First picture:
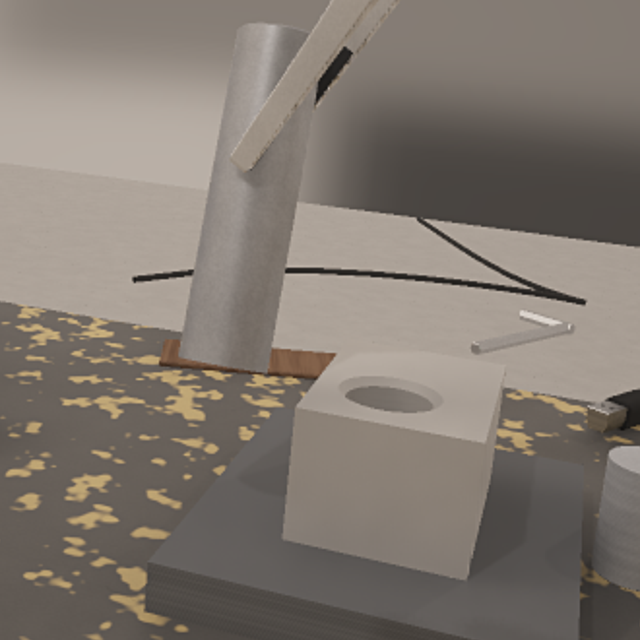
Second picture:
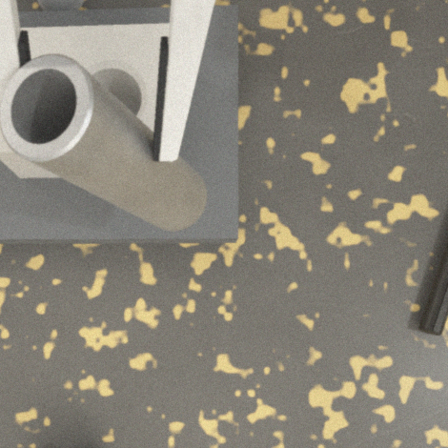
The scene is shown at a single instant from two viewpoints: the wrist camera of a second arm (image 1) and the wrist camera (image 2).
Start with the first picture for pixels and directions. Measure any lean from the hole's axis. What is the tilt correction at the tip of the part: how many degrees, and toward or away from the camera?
17° away from the camera

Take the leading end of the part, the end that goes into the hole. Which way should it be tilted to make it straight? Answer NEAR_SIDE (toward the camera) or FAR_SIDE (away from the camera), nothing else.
FAR_SIDE

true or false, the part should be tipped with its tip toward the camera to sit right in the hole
false

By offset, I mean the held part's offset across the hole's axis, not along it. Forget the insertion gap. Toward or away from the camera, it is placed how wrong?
Too much toward the camera

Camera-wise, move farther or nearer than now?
Farther

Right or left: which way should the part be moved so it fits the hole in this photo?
right

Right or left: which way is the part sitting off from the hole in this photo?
left

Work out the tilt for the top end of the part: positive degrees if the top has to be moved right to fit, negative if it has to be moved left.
-4°

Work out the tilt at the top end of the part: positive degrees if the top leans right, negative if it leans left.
+4°
